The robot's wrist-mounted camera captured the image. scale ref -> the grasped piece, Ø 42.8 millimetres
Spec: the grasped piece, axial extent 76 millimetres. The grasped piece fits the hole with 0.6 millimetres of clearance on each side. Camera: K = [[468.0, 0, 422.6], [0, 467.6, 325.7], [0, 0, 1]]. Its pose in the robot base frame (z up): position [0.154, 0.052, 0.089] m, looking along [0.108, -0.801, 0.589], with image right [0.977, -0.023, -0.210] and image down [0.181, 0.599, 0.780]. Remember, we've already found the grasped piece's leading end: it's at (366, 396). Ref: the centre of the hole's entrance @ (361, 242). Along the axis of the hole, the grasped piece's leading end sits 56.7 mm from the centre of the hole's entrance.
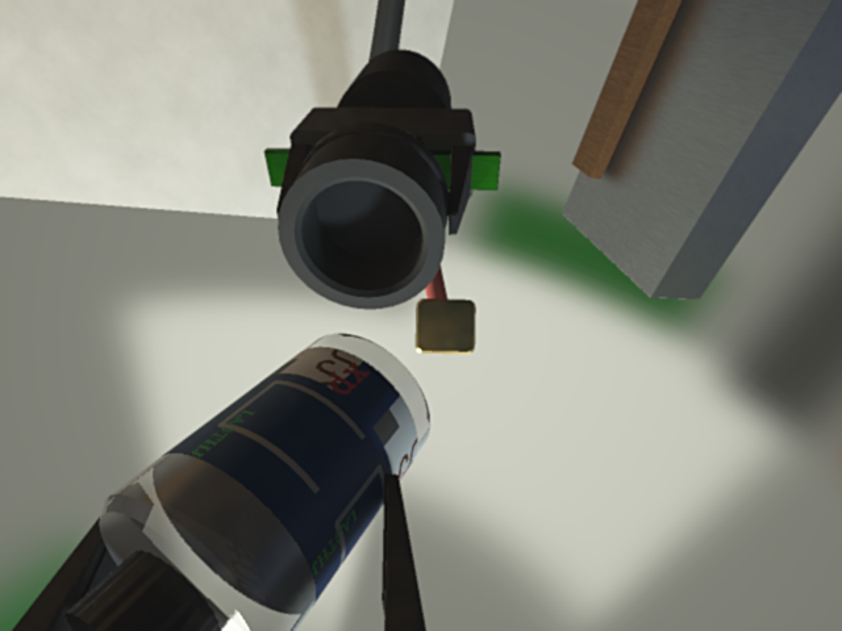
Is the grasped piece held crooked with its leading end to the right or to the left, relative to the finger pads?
Right

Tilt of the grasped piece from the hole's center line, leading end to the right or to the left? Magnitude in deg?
26° right

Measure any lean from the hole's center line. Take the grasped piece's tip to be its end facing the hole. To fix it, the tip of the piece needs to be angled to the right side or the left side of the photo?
It needs to be angled to the left side.

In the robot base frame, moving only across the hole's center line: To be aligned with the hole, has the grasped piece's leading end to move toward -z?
Yes

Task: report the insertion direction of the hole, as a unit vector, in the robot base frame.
[0.01, -1.00, -0.03]

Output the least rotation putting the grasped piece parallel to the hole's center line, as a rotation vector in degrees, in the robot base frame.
[3, 1, -25]

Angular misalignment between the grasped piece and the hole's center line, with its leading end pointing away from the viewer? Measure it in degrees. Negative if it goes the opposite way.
+1

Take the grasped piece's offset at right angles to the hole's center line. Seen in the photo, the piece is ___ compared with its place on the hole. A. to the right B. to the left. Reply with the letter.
A

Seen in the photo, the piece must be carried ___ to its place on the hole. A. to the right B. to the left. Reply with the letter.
B

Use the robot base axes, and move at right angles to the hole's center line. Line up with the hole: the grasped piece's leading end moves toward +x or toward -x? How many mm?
12 mm -x

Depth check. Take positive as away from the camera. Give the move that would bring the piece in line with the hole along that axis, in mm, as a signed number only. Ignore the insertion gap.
-16

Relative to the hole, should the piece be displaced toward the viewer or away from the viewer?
Toward the viewer
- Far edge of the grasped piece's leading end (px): (354, 438)
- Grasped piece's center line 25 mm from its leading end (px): (311, 453)
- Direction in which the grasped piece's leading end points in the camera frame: [0.45, -0.45, 0.78]
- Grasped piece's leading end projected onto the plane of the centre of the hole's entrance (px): (386, 286)
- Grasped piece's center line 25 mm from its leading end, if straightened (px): (352, 471)
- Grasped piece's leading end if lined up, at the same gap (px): (330, 346)
